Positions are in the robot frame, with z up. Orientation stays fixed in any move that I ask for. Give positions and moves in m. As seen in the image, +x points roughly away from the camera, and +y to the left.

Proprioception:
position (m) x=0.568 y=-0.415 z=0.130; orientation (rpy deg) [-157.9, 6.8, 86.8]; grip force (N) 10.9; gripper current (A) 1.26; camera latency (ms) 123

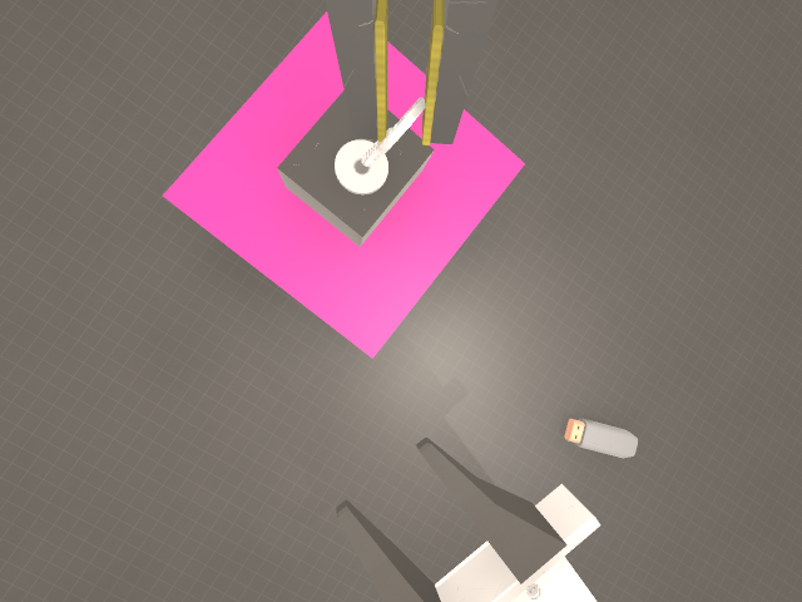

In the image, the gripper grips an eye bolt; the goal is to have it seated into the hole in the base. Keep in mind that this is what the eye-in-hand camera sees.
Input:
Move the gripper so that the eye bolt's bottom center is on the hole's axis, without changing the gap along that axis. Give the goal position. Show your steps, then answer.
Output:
Now at x=0.568 y=-0.415 z=0.130
Move by x=-0.002 y=0.002 z=0.000
x: 0.568 - 0.002 = 0.566
y: -0.415 + 0.002 = -0.413
z: 0.130 + 0.000 = 0.130
Final answer: x=0.566 y=-0.413 z=0.130
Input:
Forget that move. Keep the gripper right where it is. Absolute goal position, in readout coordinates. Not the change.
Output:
x=0.568 y=-0.415 z=0.130
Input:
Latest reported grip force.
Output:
10.9 N
